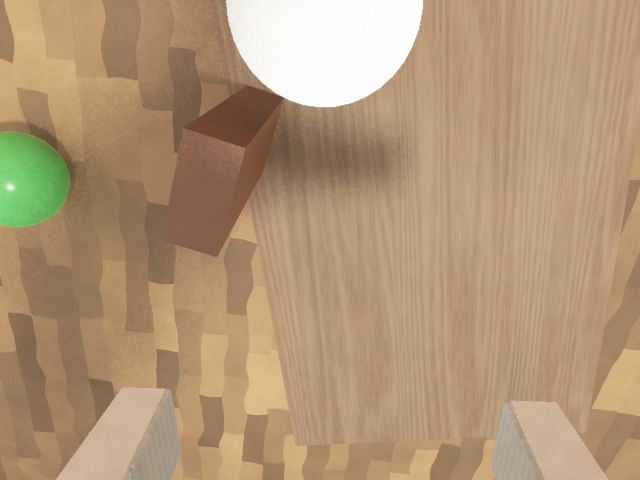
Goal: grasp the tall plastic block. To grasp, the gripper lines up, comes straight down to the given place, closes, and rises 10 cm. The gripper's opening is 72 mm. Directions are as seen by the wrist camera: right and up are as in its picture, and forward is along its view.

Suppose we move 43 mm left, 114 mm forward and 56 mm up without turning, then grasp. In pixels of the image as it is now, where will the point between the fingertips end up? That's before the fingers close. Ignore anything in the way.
[236, 209]

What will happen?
It's held firmly, and lifts cleanly.
